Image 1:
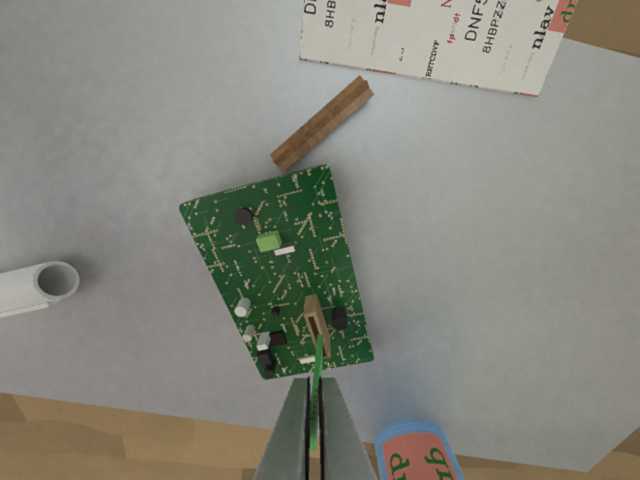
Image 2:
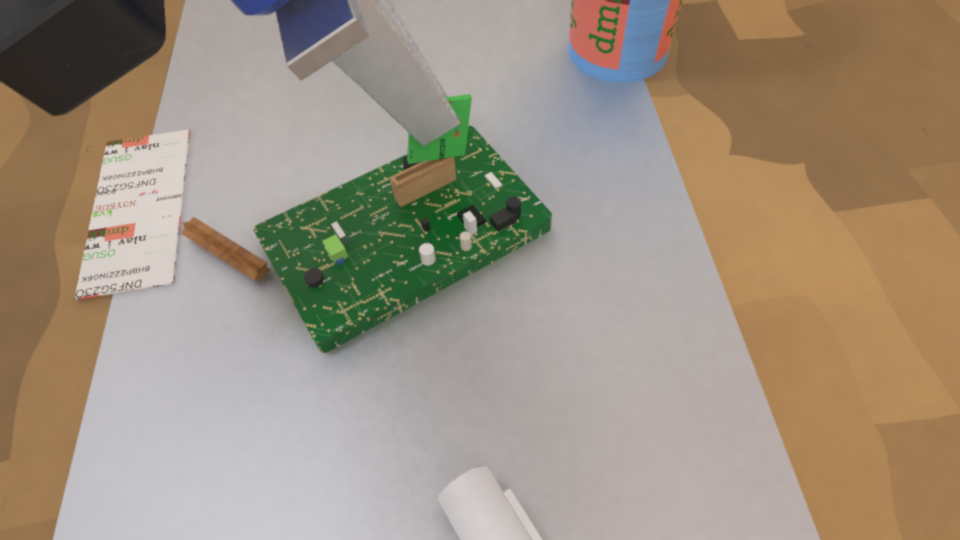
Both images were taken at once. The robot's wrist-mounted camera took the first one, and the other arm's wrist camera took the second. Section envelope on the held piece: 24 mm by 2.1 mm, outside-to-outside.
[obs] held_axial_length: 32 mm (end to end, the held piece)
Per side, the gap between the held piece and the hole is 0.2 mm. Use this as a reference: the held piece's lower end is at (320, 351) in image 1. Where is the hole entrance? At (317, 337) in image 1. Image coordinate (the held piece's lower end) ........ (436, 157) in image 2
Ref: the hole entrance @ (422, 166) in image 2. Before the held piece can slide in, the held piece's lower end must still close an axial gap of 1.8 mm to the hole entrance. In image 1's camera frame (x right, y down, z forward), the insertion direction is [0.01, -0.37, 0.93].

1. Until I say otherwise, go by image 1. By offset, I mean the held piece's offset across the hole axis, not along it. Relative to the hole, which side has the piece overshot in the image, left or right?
Right
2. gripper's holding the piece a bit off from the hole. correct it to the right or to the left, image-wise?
to the left
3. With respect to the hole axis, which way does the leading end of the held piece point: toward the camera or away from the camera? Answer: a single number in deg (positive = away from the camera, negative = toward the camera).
-8
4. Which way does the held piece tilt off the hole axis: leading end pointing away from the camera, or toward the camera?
toward
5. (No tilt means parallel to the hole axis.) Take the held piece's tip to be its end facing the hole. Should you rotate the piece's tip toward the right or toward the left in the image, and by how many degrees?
Toward the left, 4°
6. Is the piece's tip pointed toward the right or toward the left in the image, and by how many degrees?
Toward the right, 4°
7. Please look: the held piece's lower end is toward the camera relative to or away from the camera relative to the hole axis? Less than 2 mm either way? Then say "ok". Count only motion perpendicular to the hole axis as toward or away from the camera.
away
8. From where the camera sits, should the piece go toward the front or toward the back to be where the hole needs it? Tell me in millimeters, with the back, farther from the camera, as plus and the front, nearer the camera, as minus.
-6.7 mm
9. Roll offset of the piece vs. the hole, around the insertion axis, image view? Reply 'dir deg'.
cw 15
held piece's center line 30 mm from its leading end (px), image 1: (313, 429)
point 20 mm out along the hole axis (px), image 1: (316, 377)
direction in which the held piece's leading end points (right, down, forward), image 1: [0.08, -0.49, 0.87]
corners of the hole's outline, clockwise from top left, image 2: (394, 177), (445, 152), (448, 156), (397, 181)
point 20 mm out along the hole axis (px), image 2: (416, 131)
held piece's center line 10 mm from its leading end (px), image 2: (437, 140)
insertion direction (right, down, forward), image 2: [0.04, 0.56, 0.83]
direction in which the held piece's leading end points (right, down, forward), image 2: [-0.11, 0.54, 0.84]
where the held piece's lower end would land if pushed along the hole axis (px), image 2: (436, 160)
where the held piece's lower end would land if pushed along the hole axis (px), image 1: (320, 348)
